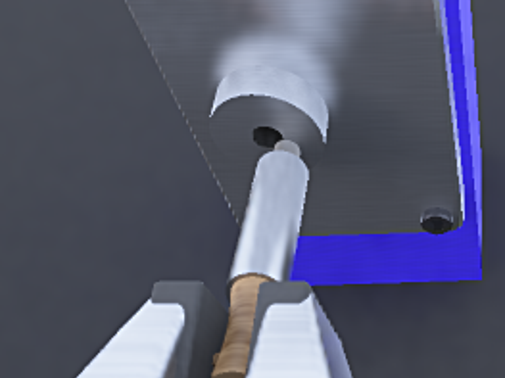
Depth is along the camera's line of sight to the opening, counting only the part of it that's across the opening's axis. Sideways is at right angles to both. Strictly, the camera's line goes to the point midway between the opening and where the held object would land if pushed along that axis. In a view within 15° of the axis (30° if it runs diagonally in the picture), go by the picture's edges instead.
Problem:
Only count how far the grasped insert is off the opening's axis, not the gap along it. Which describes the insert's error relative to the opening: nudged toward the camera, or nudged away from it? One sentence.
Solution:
It's nudged away from the camera.

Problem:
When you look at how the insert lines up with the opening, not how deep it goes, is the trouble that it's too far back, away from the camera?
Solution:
Yes

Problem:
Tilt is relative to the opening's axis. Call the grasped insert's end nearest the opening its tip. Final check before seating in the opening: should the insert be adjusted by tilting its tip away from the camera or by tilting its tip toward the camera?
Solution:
It should be adjusted by tilting its tip 14° toward the camera.

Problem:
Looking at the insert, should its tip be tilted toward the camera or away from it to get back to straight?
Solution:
toward

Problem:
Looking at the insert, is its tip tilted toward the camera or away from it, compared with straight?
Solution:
away

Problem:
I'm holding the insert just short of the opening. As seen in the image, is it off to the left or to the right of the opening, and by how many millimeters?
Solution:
To the right, 3.5 mm

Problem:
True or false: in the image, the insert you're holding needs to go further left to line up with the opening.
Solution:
True

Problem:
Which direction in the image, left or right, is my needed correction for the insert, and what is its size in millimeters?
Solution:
Left, 3.5 mm

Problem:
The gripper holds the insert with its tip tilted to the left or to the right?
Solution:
The tip is tilted to the right.

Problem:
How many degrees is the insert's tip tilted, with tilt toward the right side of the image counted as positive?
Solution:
2°

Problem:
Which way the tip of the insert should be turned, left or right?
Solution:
It should be turned to the left.
